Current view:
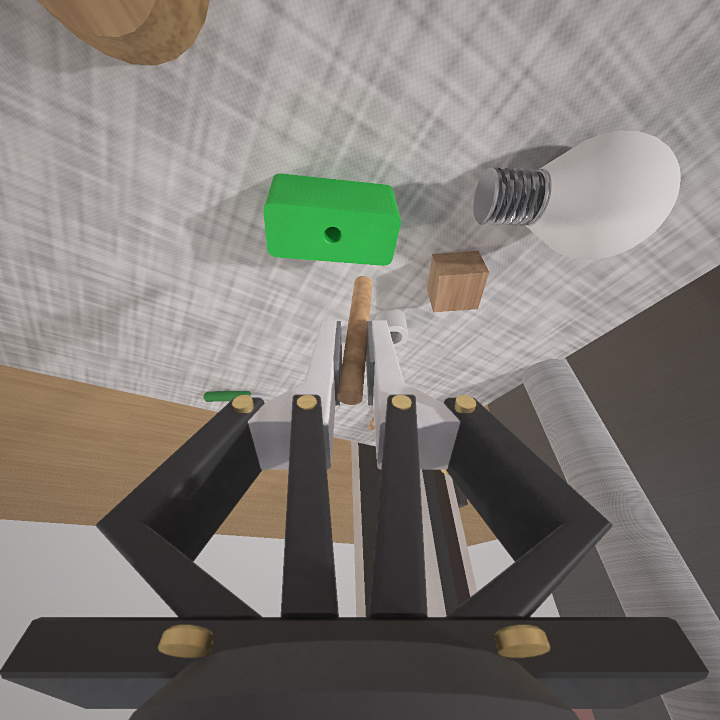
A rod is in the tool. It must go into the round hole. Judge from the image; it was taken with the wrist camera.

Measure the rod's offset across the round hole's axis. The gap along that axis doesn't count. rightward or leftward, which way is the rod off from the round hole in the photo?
rightward
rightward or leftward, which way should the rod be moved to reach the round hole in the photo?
leftward
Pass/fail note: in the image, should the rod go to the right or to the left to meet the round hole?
To the left
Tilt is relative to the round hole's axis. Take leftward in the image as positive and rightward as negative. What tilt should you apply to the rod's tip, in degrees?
7°
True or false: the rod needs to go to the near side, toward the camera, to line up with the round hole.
False
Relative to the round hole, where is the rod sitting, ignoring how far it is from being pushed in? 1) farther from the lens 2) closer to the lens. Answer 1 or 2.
2
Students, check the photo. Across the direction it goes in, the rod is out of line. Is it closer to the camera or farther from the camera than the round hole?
Closer
